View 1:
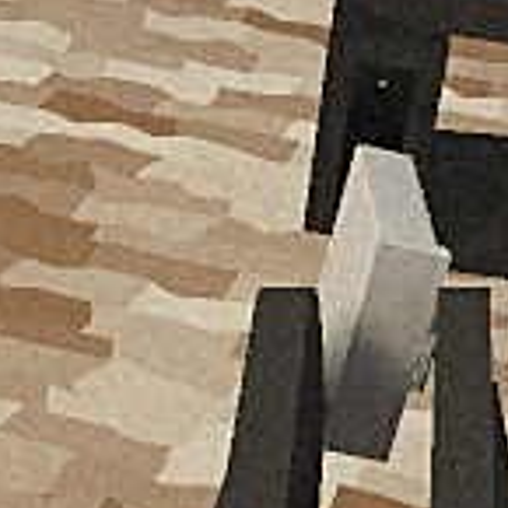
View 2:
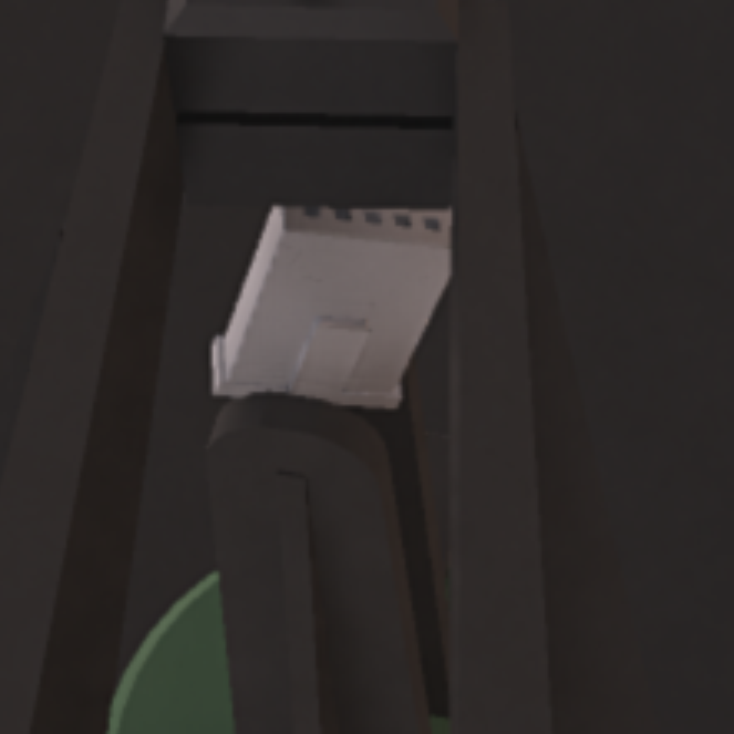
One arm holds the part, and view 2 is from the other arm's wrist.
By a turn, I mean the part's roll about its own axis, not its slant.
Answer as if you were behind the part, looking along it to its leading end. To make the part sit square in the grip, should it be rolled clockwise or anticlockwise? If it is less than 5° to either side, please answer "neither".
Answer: Anticlockwise
